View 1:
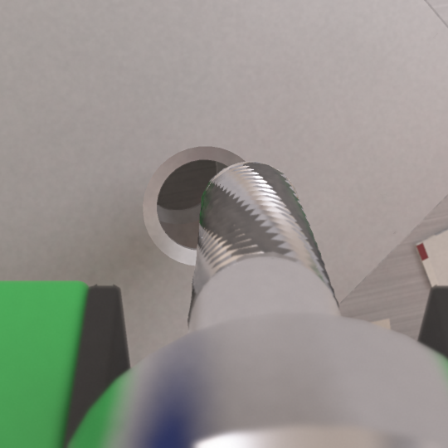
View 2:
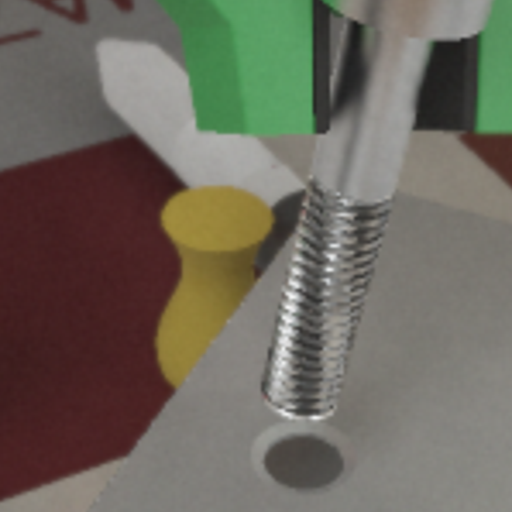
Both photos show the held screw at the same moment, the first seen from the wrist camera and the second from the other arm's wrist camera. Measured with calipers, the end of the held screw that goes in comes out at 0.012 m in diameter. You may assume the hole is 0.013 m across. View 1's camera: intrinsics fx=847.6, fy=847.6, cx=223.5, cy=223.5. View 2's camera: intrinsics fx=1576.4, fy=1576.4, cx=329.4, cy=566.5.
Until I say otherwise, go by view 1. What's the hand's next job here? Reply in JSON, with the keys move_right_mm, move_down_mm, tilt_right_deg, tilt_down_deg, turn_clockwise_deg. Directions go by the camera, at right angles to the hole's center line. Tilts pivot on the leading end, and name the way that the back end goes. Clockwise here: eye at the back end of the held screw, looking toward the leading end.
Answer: {"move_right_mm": -2.9, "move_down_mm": 3.5, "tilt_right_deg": 11, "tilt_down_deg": -1, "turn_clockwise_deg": 0}
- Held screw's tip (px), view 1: (250, 208)
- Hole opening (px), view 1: (204, 207)
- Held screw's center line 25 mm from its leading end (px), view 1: (258, 276)
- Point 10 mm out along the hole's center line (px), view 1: (217, 224)
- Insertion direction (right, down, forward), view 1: [-0.19, -0.24, 0.95]
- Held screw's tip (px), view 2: (298, 398)
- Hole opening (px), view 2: (304, 456)
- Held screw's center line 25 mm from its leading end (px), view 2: (333, 257)
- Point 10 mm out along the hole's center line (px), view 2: (306, 409)
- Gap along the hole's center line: 16.2 mm
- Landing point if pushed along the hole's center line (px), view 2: (295, 475)
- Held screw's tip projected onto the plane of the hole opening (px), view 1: (225, 181)
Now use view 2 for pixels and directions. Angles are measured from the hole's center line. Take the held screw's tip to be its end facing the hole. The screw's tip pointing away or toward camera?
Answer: toward
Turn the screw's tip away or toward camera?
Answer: away
